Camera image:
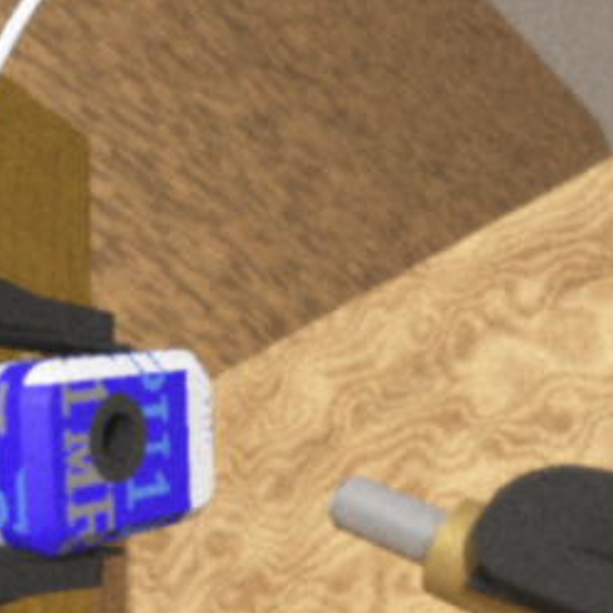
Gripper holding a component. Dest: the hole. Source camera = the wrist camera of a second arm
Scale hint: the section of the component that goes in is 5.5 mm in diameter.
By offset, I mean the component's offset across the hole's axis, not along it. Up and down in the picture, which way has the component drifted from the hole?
Down

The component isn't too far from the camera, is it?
Yes, it is.

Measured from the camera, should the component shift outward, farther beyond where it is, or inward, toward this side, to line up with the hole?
Inward

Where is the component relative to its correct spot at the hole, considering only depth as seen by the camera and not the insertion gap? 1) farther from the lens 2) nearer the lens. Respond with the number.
1

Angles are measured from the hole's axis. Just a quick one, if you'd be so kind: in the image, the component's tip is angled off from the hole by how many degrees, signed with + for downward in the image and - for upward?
-18.4°

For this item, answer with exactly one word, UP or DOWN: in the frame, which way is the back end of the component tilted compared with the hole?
DOWN
